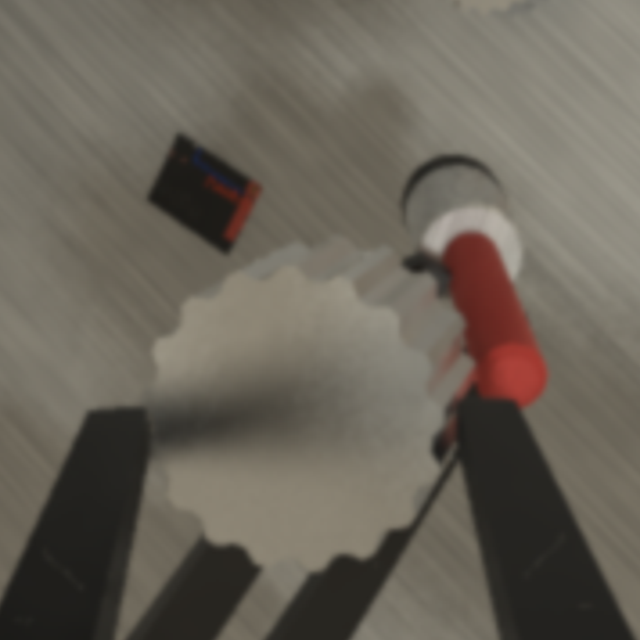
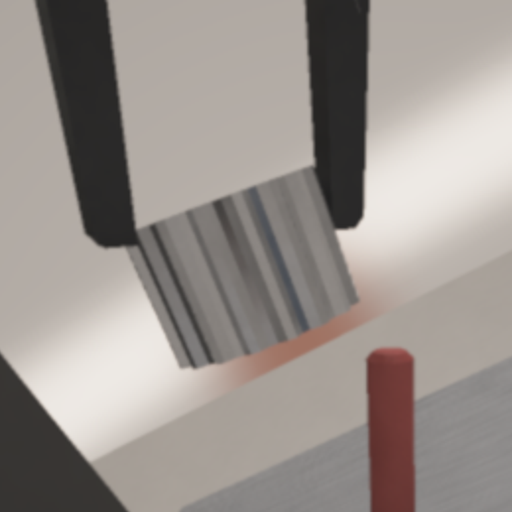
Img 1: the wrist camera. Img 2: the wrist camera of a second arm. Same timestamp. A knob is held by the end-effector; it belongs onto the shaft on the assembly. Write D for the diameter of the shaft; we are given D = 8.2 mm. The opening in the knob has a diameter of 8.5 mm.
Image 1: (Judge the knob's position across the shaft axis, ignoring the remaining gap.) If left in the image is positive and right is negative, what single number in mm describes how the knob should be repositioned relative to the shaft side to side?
-19 mm
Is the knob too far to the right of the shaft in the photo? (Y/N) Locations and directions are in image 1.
N
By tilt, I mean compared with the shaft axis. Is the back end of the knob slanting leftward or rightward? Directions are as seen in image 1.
It slants leftward.
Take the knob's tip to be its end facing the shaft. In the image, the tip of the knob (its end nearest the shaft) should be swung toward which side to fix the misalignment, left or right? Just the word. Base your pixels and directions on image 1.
left
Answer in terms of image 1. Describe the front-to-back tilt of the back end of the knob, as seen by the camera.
Leaning toward the camera
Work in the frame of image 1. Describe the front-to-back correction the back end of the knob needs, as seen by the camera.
Leaning away from the camera
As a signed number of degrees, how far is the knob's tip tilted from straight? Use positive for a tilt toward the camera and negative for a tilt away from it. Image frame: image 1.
-13°
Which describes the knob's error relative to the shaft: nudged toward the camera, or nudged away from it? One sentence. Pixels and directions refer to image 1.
It's nudged toward the camera.
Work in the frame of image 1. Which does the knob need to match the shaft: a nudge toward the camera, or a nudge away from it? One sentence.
It needs a nudge away from the camera.
